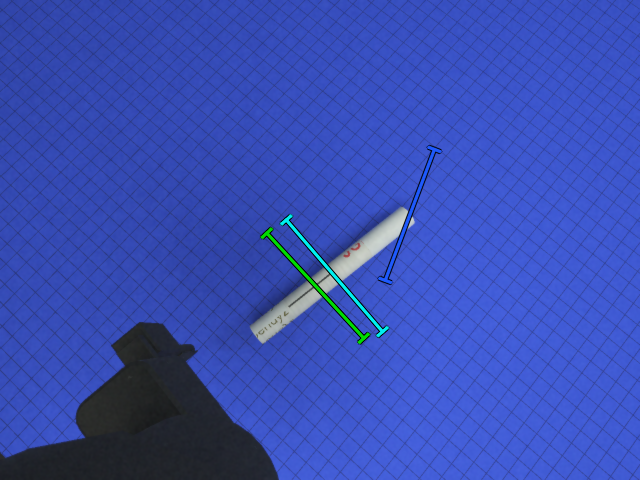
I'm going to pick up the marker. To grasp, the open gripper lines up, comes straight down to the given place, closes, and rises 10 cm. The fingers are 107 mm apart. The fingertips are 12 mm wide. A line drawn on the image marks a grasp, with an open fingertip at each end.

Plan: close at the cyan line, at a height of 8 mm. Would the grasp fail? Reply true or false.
false
